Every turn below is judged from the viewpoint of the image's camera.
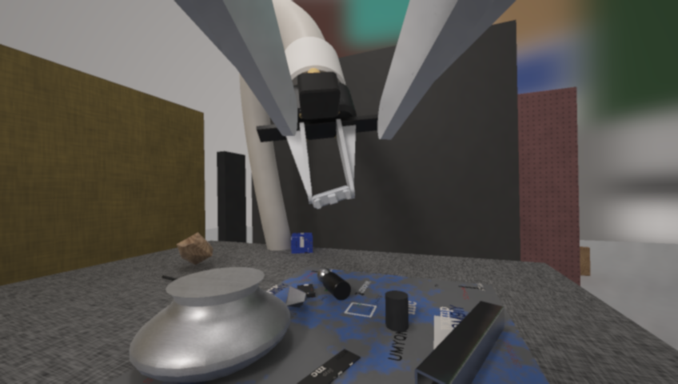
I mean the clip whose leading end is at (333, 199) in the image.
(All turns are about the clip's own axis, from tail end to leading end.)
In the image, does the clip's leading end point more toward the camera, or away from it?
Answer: Toward

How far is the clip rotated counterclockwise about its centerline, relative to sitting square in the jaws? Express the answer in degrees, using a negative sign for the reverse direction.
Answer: 11
